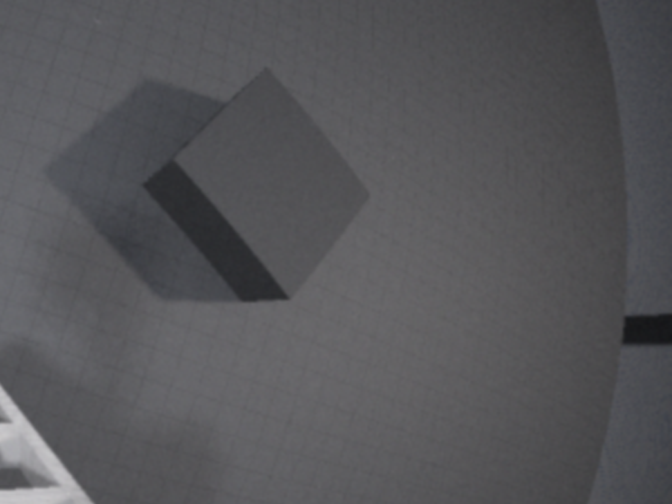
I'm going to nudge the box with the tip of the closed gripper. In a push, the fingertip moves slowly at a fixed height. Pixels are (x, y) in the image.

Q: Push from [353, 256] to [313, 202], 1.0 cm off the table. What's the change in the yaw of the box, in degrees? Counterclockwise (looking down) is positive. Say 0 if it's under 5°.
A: 11
